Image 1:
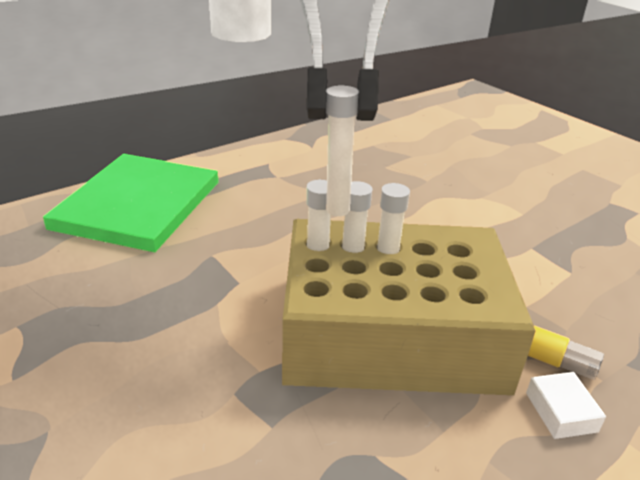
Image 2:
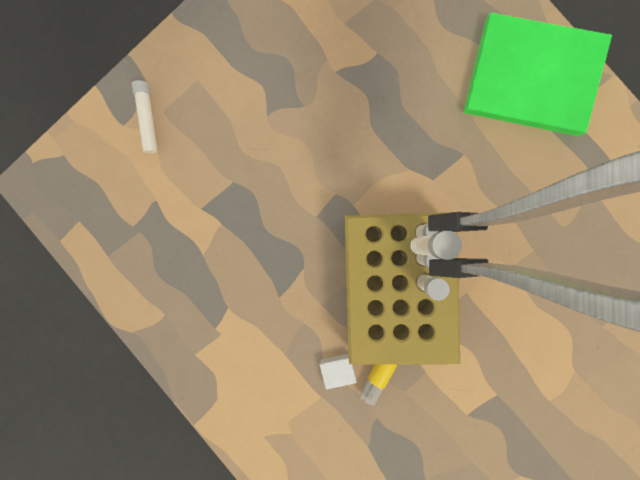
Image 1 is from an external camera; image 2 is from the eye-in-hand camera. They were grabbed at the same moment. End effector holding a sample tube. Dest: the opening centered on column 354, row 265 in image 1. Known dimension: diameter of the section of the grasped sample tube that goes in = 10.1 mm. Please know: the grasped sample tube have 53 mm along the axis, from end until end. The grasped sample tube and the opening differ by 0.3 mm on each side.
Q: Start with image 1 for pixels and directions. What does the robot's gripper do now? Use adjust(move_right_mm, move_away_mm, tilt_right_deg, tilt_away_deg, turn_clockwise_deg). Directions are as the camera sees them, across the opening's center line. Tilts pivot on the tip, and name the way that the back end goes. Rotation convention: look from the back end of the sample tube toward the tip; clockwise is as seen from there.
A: adjust(8.9, -7.0, 1, 0, 0)
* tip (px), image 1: (337, 210)
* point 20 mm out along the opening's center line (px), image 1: (357, 226)
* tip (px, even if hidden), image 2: (419, 245)
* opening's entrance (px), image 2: (399, 258)
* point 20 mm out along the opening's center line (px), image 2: (405, 260)
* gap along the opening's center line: 22.8 mm
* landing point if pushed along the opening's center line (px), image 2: (411, 244)
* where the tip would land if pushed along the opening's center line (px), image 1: (335, 254)
